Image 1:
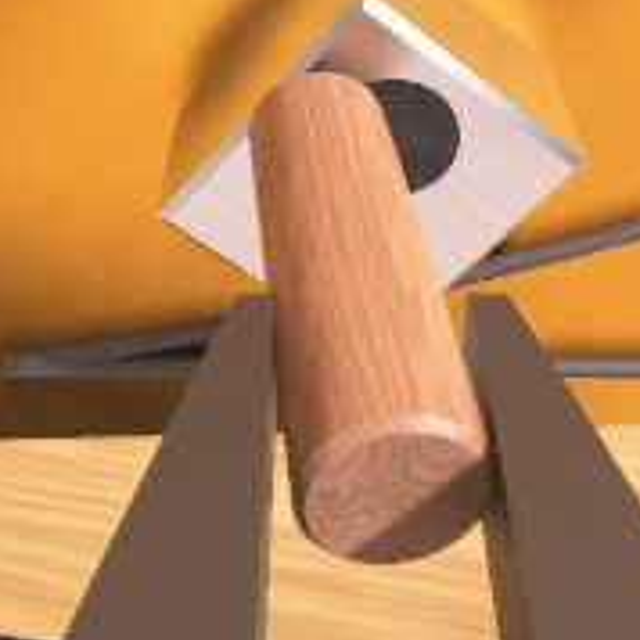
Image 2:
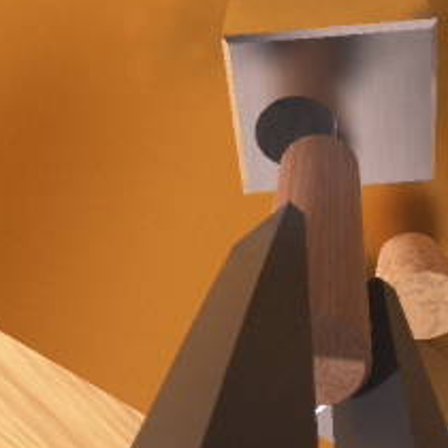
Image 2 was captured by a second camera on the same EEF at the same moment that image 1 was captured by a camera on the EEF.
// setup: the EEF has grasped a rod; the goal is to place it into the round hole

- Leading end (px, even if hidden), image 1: [316, 128]
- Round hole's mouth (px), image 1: [391, 139]
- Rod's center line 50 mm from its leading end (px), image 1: [363, 343]
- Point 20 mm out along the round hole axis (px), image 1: [399, 210]
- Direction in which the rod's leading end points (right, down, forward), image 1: [-0.12, -0.48, 0.87]
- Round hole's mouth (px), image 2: [296, 132]
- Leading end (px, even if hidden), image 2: [319, 168]
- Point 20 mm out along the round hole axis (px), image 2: [297, 173]
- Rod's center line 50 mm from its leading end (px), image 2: [313, 281]
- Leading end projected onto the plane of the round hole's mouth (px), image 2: [319, 166]
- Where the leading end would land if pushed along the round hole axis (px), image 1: [316, 124]
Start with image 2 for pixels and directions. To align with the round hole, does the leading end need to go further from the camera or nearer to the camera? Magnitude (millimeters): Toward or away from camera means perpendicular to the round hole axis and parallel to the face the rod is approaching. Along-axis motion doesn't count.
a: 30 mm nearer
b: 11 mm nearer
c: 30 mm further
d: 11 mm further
b
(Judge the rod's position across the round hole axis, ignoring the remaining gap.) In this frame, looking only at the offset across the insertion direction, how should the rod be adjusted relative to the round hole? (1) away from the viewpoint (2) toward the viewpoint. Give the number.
2
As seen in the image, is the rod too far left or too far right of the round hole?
Too far right
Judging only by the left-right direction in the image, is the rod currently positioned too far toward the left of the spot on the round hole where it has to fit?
No
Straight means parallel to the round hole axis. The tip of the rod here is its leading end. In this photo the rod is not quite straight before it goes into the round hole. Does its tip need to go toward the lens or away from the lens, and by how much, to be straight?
Toward the lens, 6°
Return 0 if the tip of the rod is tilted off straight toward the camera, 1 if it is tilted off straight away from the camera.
1
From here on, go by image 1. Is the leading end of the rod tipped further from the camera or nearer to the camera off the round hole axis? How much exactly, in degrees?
Nearer, 1°
